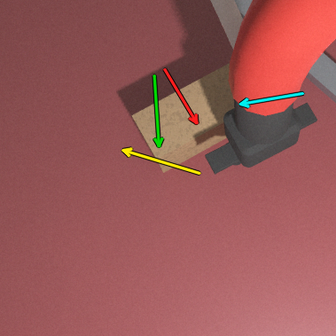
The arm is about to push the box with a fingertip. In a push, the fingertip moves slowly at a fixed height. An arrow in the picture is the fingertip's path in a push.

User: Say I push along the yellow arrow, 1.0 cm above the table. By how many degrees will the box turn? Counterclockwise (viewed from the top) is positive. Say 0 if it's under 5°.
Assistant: -32
